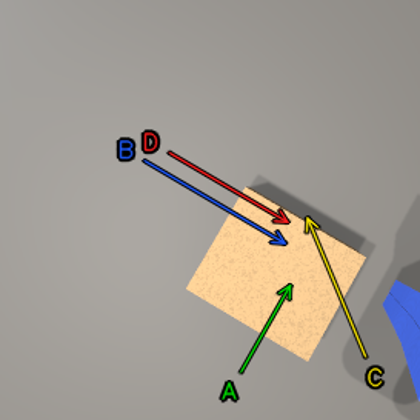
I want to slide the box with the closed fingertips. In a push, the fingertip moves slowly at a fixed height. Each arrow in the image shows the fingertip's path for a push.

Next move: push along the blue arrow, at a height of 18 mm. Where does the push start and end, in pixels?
From (144, 160) to (284, 243)

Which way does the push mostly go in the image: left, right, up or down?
right

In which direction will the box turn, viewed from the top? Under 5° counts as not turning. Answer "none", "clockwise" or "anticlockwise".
clockwise
